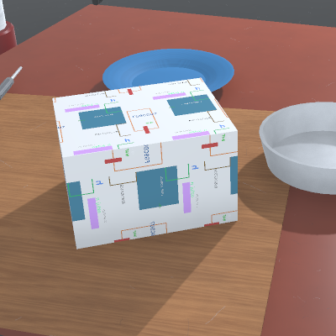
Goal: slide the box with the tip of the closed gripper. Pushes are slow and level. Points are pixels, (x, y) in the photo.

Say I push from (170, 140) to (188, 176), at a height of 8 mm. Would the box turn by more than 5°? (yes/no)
yes
